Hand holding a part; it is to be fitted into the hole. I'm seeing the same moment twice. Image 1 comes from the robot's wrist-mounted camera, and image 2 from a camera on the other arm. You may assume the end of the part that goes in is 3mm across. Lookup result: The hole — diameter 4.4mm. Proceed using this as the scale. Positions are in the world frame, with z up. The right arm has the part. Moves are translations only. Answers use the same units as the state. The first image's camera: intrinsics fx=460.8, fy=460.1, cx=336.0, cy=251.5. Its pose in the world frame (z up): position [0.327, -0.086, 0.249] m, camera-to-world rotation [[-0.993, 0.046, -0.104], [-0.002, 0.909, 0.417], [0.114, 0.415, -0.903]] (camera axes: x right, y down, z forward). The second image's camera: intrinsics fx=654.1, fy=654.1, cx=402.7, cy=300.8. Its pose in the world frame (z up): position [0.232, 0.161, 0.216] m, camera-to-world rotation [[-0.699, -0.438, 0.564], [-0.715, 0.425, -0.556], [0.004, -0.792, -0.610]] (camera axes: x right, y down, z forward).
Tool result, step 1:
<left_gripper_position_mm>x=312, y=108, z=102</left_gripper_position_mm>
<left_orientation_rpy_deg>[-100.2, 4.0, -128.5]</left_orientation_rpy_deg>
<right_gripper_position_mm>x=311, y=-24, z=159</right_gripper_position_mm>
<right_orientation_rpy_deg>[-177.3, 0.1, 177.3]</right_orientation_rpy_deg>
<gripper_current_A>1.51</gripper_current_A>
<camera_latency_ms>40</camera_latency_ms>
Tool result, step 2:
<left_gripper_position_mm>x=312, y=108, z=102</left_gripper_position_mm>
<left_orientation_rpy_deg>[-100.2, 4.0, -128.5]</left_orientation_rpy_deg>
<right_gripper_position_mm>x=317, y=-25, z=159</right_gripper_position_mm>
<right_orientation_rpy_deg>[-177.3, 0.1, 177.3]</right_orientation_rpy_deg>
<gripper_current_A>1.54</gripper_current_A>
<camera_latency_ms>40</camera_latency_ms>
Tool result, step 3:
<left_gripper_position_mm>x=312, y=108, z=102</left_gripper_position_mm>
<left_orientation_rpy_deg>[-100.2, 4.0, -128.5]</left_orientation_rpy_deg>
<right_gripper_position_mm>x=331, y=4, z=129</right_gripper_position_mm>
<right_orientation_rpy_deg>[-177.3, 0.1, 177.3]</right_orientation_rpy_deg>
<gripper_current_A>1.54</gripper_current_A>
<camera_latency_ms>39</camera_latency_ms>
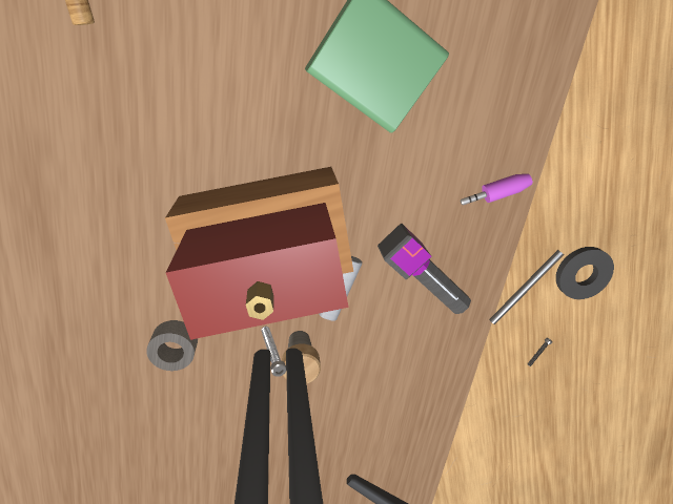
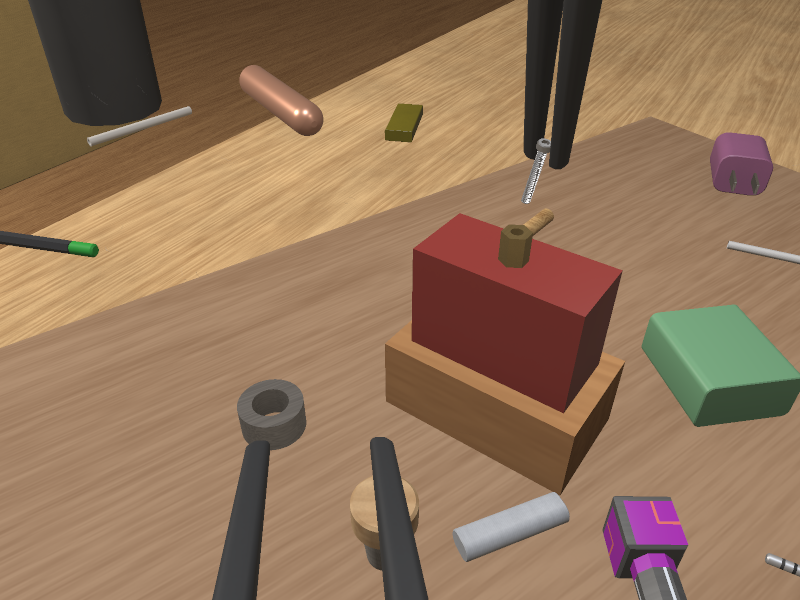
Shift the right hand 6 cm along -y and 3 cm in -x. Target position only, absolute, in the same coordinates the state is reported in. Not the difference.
x=301, y=-56, z=129
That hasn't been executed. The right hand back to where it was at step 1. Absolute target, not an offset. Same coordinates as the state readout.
x=311, y=-24, z=159
